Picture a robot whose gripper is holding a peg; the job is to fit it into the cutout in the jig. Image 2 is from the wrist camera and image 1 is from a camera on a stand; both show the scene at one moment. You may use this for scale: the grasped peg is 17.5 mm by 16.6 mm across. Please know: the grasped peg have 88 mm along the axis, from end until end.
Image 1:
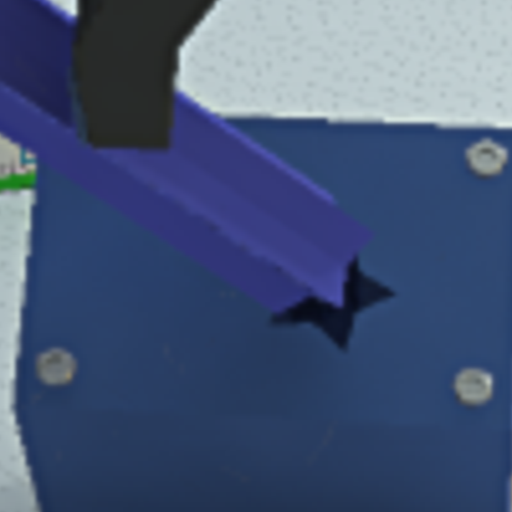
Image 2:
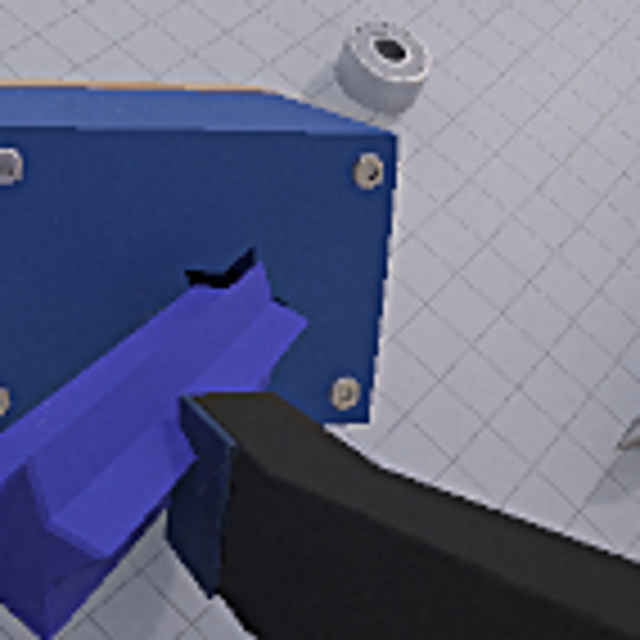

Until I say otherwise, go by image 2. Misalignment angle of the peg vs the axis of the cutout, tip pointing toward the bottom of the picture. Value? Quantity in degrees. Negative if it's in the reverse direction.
0

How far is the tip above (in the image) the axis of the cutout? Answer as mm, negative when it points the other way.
0

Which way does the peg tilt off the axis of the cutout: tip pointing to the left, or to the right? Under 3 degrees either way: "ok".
right

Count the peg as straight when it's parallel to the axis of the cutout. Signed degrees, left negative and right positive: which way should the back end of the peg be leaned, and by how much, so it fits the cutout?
+35°

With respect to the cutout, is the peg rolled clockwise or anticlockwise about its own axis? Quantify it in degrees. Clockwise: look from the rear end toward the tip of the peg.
10 degrees anticlockwise

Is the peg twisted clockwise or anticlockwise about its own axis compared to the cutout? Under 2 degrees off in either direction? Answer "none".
anticlockwise

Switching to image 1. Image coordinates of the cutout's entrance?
(327, 290)

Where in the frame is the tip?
(322, 260)

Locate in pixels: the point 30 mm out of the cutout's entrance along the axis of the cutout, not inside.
(319, 187)

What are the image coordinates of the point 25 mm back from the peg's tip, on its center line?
(206, 182)

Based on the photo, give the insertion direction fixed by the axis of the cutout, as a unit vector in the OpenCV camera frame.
[0.00, 0.36, 0.93]

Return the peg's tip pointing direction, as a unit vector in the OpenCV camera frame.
[0.57, 0.33, 0.75]

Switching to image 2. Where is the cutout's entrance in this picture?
(229, 306)

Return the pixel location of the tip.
(247, 321)

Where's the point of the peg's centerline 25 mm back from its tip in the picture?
(202, 366)

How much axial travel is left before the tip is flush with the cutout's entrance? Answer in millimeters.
8 mm

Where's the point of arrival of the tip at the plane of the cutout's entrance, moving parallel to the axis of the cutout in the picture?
(227, 305)

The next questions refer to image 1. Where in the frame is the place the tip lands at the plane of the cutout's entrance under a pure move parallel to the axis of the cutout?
(324, 289)

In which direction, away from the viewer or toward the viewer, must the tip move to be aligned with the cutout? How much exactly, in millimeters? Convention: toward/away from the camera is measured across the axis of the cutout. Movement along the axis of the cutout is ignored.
0 mm
